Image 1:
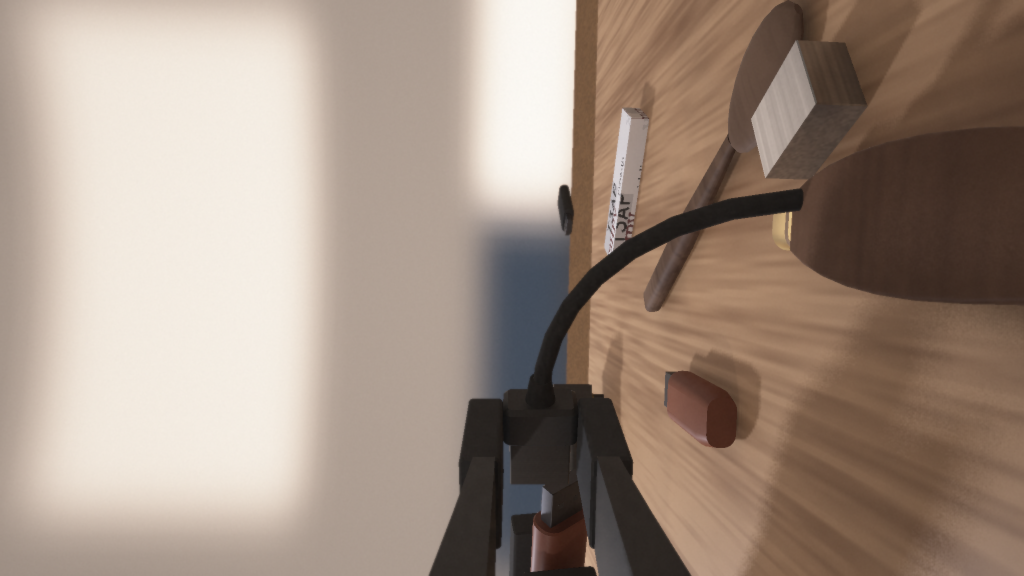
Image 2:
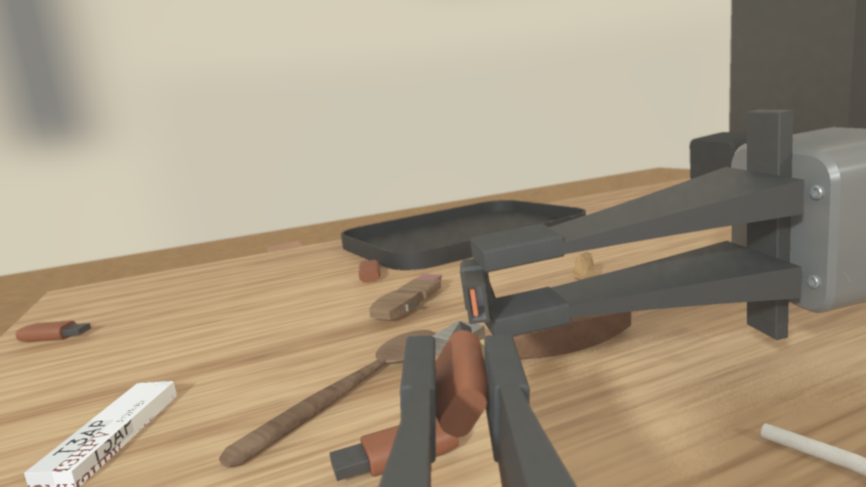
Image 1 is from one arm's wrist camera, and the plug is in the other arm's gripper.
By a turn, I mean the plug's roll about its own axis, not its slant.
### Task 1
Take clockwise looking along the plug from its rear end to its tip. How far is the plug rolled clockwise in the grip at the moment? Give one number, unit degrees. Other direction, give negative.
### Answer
30

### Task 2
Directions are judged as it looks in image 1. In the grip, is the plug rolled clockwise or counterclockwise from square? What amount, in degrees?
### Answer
counterclockwise, 30°
